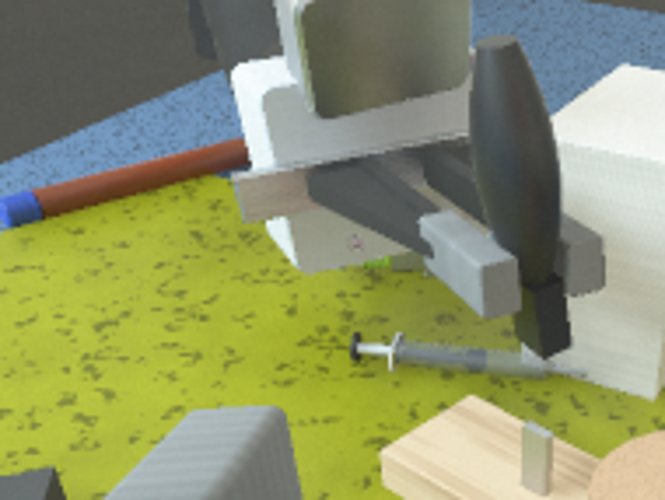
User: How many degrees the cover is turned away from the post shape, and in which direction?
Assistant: 20° clockwise
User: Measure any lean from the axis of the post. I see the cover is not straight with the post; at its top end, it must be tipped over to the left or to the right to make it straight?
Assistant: It must be tipped to the right.
